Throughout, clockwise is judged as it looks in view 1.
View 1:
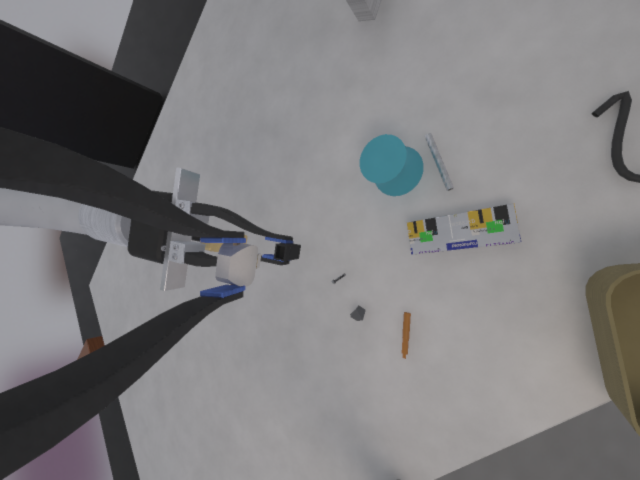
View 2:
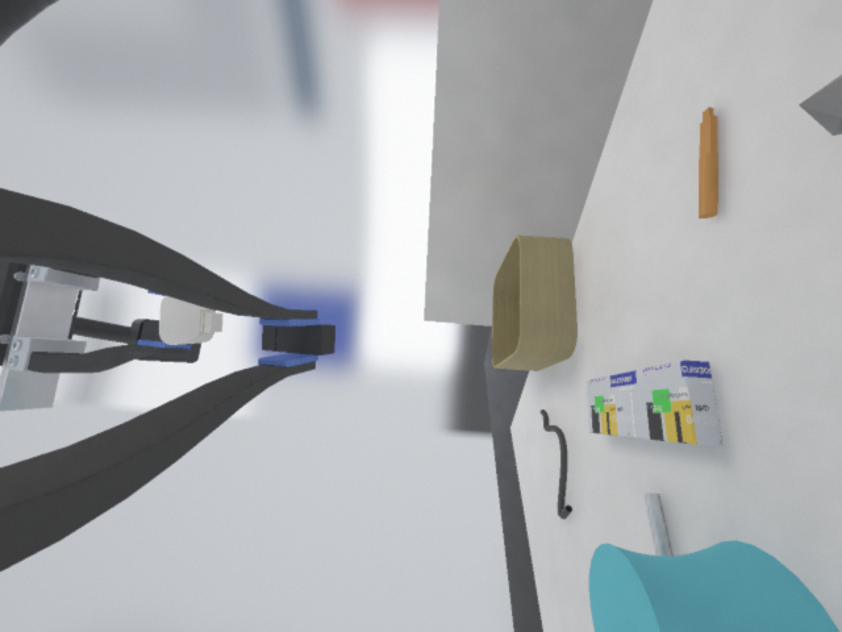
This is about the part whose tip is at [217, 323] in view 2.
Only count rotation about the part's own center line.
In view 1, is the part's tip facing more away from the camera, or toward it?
Away

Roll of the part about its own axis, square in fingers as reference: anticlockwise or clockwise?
Clockwise
